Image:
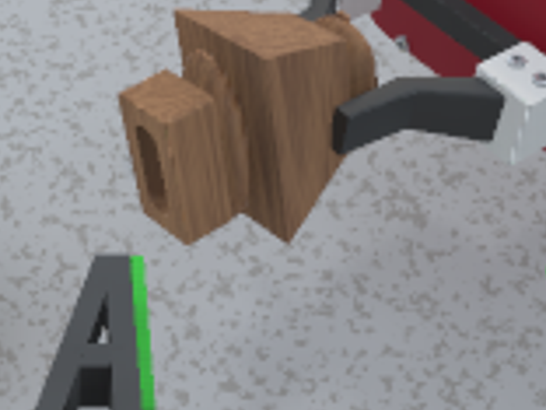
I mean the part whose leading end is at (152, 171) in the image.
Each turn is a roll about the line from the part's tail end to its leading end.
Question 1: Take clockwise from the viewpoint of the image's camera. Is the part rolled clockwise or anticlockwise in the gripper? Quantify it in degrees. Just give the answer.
14 degrees anticlockwise

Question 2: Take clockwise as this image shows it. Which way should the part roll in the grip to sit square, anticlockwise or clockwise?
Clockwise

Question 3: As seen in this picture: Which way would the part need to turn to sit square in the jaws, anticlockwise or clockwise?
Clockwise
